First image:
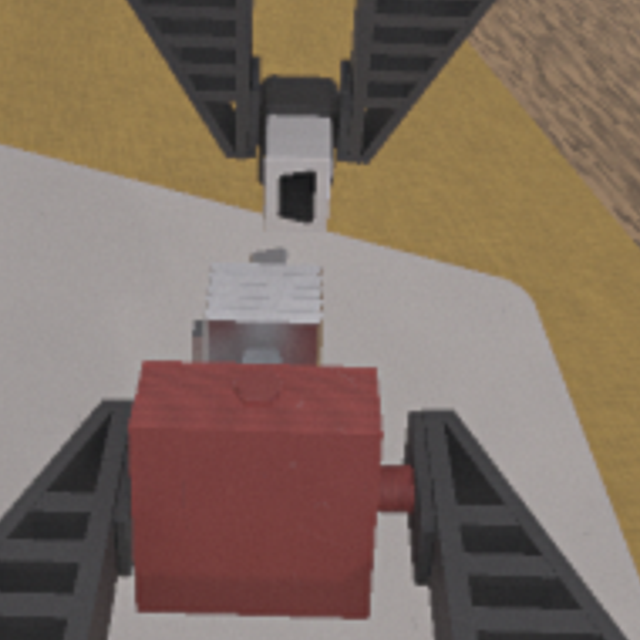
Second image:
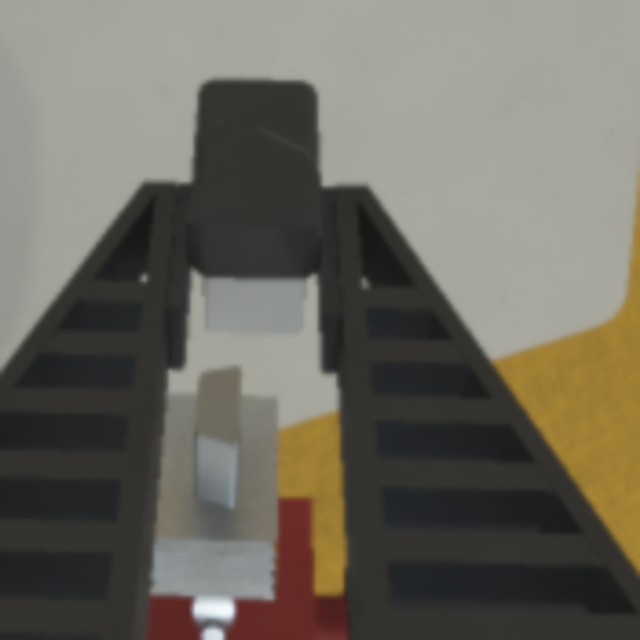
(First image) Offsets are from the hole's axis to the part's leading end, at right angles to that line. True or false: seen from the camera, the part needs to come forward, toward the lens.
False
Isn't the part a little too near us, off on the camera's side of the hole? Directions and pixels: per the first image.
Yes
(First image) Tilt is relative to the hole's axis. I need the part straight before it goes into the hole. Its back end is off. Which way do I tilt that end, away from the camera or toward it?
Away from the camera.
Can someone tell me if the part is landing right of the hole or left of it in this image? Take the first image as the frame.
It's landing left of it.
